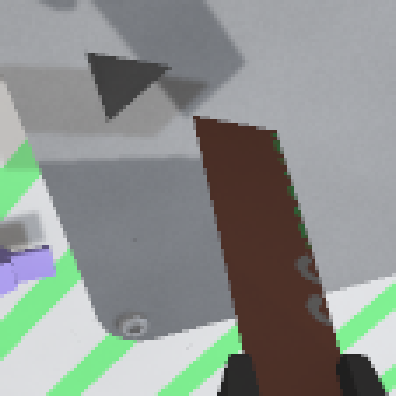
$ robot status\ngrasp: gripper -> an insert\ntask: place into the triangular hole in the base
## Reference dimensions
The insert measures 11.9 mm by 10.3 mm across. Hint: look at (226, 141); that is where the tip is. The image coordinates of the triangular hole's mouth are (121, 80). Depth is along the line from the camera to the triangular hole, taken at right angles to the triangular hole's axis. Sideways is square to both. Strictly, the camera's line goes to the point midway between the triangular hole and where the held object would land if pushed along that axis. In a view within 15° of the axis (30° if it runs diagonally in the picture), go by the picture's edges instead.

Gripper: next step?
Swing the insert's tail end 4 deg right, pivoting on its tip. Move the insert 11 mm left and 8 mm closer to the camera. Then guide it straight in.
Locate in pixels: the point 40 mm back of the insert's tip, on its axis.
(282, 379)
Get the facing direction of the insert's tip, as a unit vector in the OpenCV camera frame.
[0.00, -0.77, 0.64]
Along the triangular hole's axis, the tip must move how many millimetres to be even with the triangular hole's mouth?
9 mm
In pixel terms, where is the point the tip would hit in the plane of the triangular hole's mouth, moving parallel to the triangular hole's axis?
(211, 102)
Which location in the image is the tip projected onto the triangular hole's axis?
(132, 119)
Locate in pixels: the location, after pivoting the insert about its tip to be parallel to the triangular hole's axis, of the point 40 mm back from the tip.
(305, 368)
